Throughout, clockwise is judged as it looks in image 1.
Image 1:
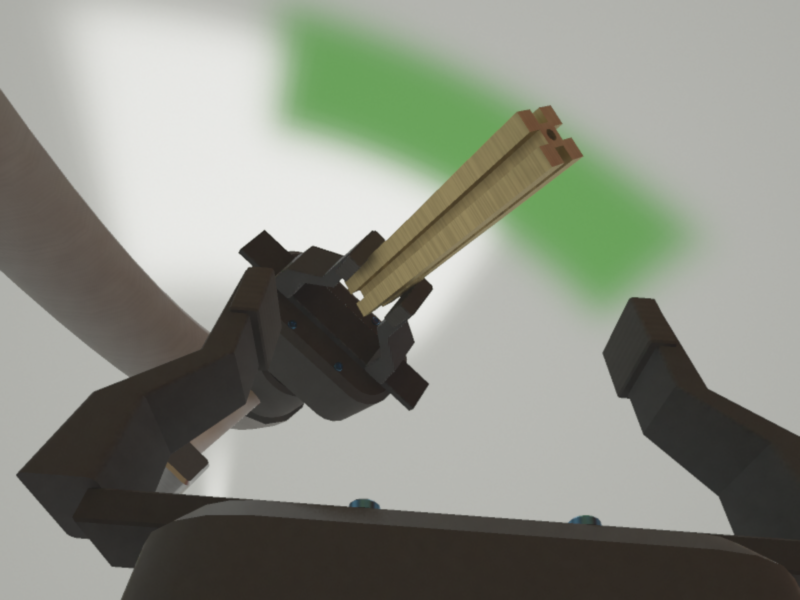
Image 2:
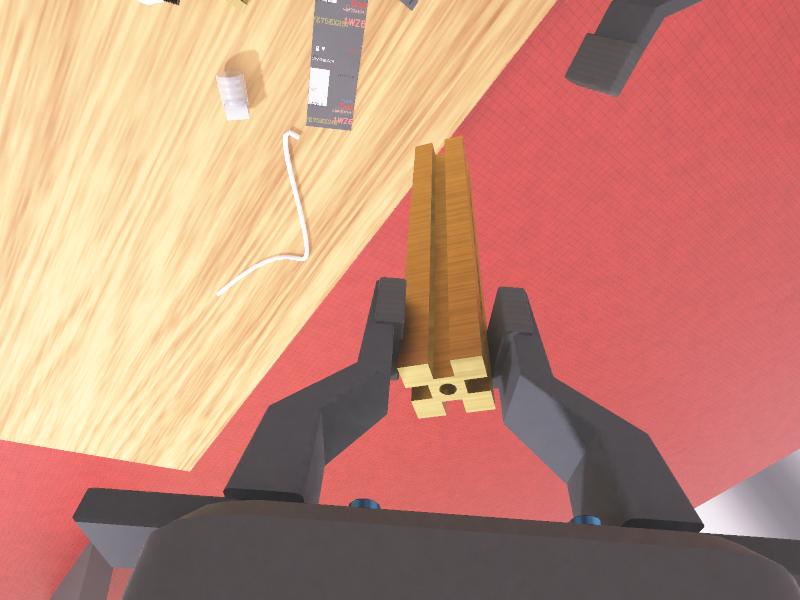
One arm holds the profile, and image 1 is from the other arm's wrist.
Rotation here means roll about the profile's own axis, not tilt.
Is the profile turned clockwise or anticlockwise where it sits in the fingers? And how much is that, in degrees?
20 degrees clockwise
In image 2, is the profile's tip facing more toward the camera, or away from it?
away
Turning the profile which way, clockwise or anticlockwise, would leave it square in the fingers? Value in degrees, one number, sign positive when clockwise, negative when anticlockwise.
-20
